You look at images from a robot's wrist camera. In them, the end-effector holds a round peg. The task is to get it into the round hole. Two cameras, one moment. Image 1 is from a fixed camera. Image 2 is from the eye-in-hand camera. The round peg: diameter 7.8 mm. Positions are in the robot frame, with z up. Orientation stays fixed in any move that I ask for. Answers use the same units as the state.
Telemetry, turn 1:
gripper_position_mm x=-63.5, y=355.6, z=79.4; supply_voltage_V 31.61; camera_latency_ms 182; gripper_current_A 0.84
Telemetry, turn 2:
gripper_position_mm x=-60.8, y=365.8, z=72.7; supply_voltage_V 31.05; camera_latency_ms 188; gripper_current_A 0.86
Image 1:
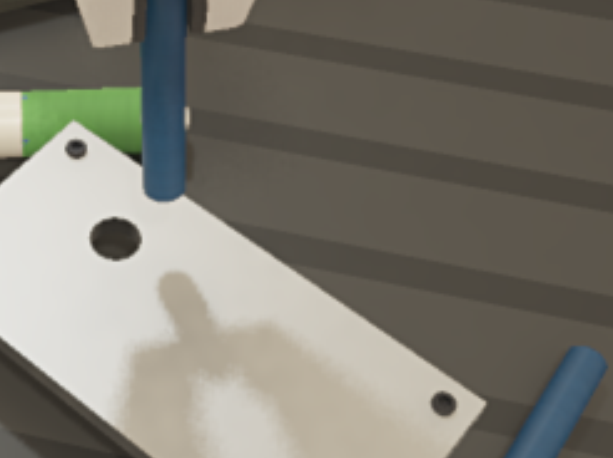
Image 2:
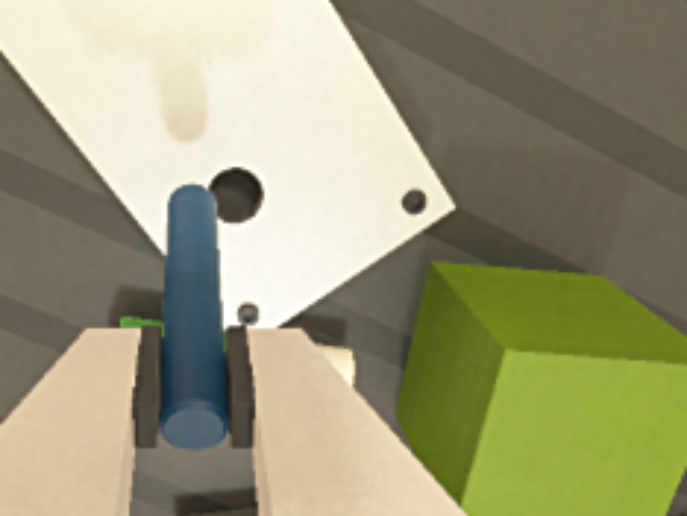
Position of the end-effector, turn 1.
x=-63.5, y=355.6, z=79.4
